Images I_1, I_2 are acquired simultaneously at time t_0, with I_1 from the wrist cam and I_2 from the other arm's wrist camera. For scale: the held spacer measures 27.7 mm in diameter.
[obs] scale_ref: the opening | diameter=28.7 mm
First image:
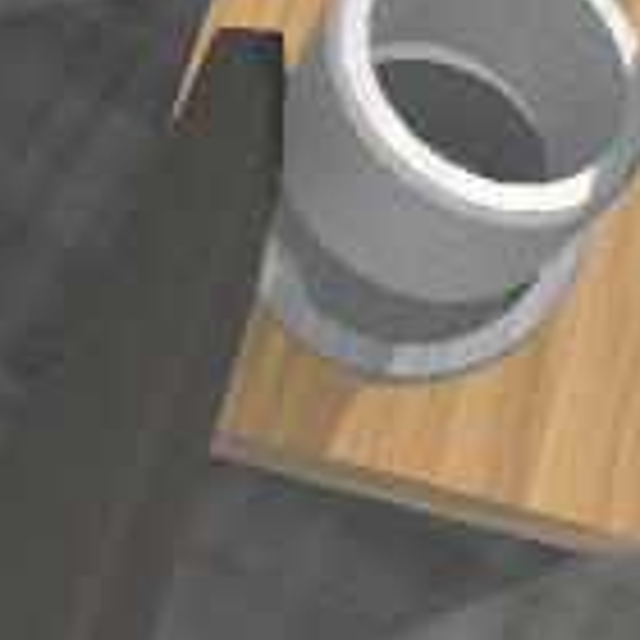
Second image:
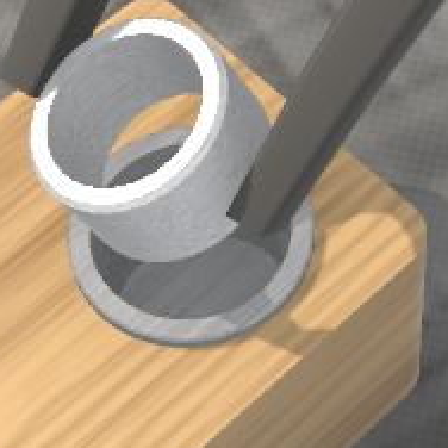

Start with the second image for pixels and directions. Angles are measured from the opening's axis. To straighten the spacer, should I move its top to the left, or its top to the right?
Top to the right
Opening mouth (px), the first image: (413, 197)
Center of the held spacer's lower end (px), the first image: (431, 151)
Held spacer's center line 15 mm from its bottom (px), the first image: (498, 63)
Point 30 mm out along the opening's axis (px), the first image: (446, 103)
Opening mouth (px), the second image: (190, 228)
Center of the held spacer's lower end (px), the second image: (176, 166)
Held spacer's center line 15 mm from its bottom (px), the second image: (125, 112)
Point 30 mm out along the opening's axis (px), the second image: (166, 109)
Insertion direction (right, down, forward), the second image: [0.07, 0.49, 0.87]
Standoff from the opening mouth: 16.5 mm
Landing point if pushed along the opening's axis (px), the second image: (188, 228)
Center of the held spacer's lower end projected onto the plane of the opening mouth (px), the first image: (415, 197)

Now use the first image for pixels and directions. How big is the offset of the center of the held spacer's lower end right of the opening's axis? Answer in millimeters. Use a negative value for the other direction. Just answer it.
+0.2

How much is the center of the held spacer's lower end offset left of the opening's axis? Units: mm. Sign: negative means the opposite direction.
-0.2

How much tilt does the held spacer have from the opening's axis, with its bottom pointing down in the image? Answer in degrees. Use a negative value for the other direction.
+12
